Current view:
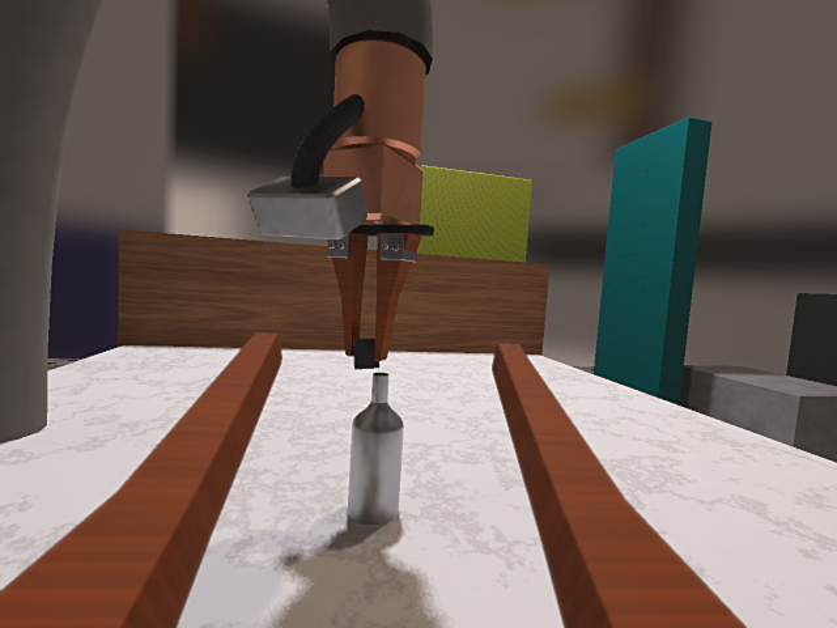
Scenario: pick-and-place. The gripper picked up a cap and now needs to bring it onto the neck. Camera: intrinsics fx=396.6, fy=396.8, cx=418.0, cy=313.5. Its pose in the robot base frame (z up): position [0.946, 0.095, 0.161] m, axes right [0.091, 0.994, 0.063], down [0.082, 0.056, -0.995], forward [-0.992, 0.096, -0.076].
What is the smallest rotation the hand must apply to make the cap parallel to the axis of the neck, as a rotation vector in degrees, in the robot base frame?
[-5, 11, 0]
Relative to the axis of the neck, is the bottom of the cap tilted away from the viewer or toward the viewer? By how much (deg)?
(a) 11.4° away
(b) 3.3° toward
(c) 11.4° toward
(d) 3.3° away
c
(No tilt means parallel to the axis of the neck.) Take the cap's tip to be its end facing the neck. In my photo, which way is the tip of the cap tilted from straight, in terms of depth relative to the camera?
Toward the camera
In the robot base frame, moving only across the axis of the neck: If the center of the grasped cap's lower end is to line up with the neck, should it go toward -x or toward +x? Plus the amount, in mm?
Can't tell exactly from this view: somewhere between 0 mm and 16 mm +x. A closer look or another angle would help.
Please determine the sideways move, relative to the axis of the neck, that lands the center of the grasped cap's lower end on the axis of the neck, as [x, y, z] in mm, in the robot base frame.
[5.6, 9.8, 0.0]
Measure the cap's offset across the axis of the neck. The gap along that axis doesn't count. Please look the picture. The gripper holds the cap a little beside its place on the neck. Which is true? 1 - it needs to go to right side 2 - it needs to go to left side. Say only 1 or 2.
1
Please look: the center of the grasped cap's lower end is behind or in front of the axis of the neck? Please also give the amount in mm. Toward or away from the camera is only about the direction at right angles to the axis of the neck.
Can't tell exactly from this view: probably between 1 mm behind and 18 mm behind. I'd look again from closer, or from another side.
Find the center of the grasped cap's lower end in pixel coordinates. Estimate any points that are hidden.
(367, 368)
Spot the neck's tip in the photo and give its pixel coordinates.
(380, 374)
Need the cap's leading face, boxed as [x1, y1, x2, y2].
[354, 368, 379, 369]
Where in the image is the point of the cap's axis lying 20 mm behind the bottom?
(366, 340)
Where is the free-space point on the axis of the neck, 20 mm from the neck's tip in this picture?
(382, 345)
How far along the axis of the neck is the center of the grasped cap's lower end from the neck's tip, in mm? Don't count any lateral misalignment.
2 mm
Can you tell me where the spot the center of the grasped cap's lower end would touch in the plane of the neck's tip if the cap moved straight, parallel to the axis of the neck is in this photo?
(366, 371)
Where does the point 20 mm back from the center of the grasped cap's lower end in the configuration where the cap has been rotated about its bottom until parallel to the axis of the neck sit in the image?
(368, 340)
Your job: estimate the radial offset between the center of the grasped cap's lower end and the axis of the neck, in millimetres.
11 mm
